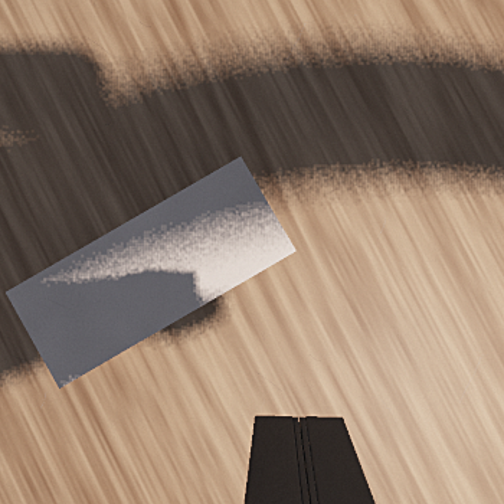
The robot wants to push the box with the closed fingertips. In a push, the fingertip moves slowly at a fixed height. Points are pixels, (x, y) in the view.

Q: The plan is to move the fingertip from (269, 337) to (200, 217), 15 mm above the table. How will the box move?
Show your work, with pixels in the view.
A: In the view, it goes mostly up.
The center of mass is at (161, 270).
The push's line passes right of the center of mass.
Pushing up, right of the center of mass, turns it counterclockwise.
Answer: It slides, and turns counterclockwise by about 35° (seen from above).
